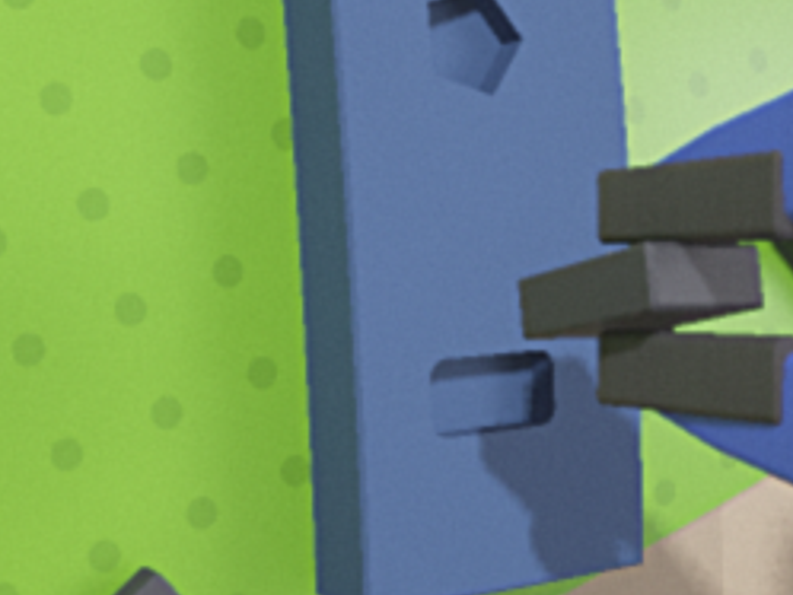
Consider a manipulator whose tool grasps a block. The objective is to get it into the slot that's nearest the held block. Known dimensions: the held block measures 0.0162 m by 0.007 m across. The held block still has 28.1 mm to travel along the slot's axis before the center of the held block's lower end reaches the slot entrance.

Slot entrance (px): (494, 393)
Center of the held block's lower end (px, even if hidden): (573, 309)
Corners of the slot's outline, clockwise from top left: (429, 360), (552, 347), (555, 424), (432, 439)
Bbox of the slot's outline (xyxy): [429, 347, 555, 439]
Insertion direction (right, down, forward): [-0.29, 0.00, 0.96]
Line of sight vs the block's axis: 38°
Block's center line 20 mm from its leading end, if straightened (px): (683, 312)
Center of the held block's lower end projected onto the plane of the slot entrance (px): (450, 306)
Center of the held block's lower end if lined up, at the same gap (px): (620, 408)
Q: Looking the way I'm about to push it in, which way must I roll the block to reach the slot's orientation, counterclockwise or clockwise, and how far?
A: Counterclockwise, 4°.
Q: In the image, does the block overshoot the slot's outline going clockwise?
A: Yes.
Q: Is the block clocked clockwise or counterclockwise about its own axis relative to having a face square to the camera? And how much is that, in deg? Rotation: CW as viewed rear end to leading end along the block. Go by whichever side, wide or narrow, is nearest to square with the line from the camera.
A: Clockwise, 10°
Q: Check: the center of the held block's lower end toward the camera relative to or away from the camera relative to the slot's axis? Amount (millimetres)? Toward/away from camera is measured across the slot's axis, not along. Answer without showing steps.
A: Toward, 7.9 mm
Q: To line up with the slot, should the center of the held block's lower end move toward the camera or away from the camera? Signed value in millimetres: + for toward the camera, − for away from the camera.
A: -7.9
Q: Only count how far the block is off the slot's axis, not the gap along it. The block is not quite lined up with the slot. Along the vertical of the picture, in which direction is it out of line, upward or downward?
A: Upward
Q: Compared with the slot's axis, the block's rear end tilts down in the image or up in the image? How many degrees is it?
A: Up, 9°
